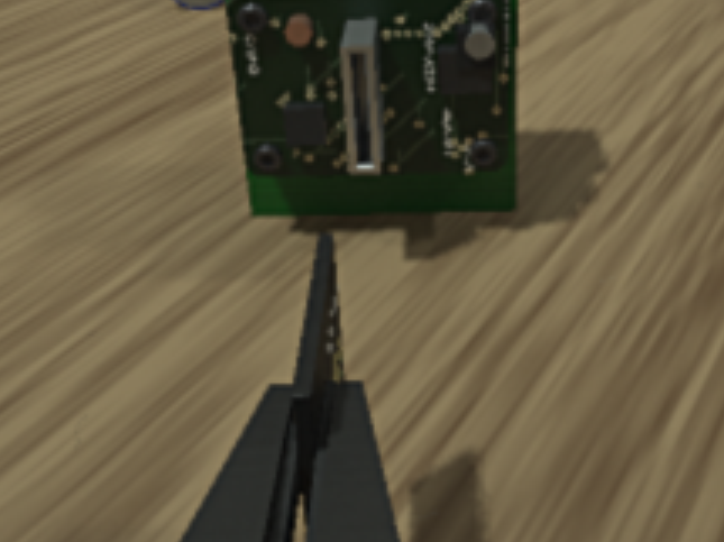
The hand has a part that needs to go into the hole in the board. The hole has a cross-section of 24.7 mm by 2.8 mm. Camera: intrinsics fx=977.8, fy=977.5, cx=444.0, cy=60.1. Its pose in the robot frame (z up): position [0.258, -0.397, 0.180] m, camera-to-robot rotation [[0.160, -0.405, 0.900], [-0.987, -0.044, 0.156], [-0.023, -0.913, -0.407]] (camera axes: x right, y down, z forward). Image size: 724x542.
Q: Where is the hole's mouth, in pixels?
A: [360, 111]
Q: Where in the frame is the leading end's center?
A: [332, 307]
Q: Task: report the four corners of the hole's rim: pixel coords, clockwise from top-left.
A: [349, 54], [364, 54], [371, 166], [357, 166]
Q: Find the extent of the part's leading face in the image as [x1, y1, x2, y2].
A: [318, 233, 344, 377]
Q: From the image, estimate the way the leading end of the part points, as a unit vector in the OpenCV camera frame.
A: [-0.03, -0.37, 0.93]
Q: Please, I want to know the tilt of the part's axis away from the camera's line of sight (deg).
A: 36°
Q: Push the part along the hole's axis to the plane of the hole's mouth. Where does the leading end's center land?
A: [362, 111]
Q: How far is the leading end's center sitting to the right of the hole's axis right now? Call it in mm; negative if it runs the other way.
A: 0
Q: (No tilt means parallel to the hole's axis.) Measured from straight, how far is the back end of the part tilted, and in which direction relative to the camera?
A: 3°, toward the camera
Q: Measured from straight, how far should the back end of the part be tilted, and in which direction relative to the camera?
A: 3°, away from the camera
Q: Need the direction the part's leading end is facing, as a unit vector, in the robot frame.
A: [0.98, 0.19, -0.04]
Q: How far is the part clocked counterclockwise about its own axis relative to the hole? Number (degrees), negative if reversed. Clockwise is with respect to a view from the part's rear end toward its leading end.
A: 0
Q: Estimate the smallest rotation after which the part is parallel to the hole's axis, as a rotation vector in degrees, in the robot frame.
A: [0, -2, -1]
